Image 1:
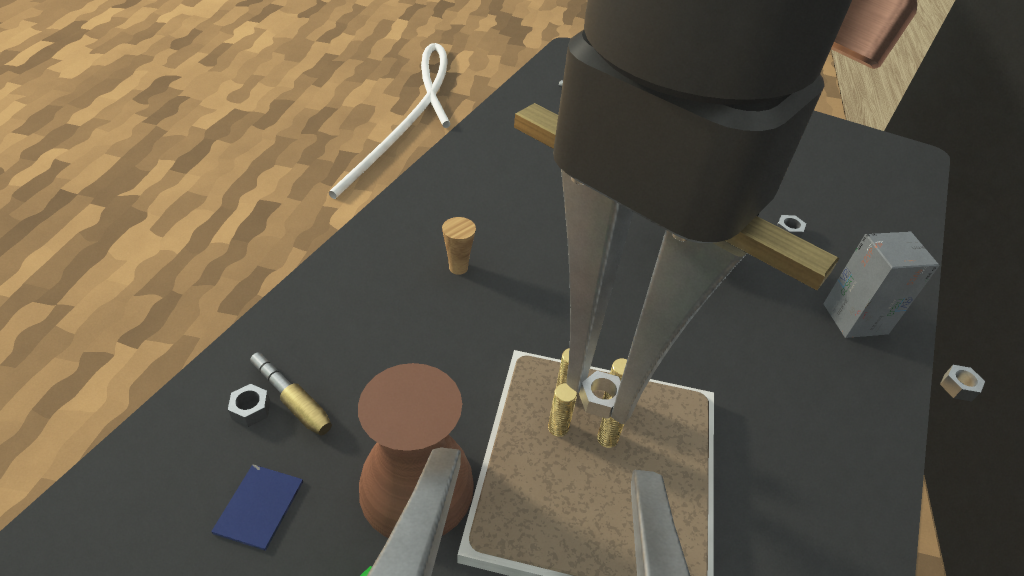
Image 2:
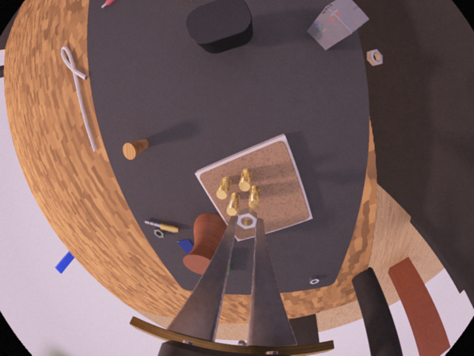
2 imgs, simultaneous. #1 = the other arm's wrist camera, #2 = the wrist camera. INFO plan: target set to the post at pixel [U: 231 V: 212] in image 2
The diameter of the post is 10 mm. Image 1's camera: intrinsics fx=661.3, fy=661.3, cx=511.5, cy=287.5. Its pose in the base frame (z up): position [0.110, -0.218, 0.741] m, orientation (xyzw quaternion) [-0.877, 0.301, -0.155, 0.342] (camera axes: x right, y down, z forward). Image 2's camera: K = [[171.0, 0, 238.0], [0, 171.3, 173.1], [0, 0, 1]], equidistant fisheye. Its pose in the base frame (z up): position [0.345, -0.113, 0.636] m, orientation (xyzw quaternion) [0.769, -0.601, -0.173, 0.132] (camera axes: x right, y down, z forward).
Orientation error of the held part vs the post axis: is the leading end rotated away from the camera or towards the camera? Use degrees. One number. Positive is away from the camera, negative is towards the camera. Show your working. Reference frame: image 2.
Leading end at x=247, y=215
10 mm back along its center line: x=246, y=222
If it were straight, that would be at x=246, y=222
The difference has a component of 0.0 px towards the camera
At about 0.88 px/mm, that's 0.0 / 0.88 = 0.0 mm
Its tail end leans asin(0.0 / 10) = 0° that way
=> 0
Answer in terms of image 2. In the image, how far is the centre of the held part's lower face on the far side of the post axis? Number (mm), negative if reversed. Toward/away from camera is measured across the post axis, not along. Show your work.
Image 2: leading end at x=247, y=215, post at x=231, y=212
Image 1: leading end at x=600, y=400, post at x=566, y=392
Let g be the gap along the axis, d the offset away from image 2's camera, and s the offset to the right in image 2
s ≈ 14.9 mm
In image 2 it looks -0.1 mm out along the axis: 0.62 g + 0.78 d - 0.06 s = -0.1
In image 1 it looks -0.1 mm out along the axis: 0.59 g - 0.69 d - 0.43 s = -0.1
Solving: g = 6.2 mm, d = -3.9 mm
=> -3.9
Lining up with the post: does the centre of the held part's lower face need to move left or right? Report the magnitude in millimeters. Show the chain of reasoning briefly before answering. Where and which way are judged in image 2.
Leading end at x=247, y=215, post at x=231, y=212
Gap along the axis ≈ 6.1 mm
Pushed straight on, it lands at x=247, y=211
Its miss has a component of 15.8 px right
Scale that way ≈ 1.07 px/mm
Offset = 15.8 / 1.07 = 14.8 mm
=> 14.8 mm left
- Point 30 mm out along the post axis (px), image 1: x=575, y=348
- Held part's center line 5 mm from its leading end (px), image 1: x=602, y=393
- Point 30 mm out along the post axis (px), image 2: x=226, y=234
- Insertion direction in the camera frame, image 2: [0.11, -0.41, 0.91]
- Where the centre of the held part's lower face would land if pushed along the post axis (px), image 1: x=598, y=408
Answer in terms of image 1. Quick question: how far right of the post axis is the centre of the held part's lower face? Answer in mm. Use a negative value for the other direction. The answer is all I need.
14.9
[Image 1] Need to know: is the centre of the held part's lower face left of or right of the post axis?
Right
